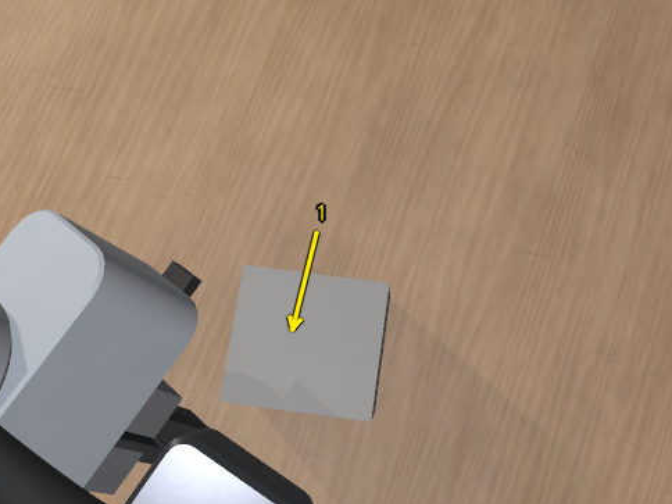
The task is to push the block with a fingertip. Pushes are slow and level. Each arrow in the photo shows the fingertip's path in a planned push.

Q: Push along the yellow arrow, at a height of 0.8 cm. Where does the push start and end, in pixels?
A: From [316, 232] to [292, 329]

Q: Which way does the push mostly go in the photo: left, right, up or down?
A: down

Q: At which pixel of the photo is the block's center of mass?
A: [314, 343]

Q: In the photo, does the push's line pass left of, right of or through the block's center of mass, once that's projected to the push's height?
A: Left of it

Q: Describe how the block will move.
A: It slides, and turns counterclockwise by about 40° (seen from above).
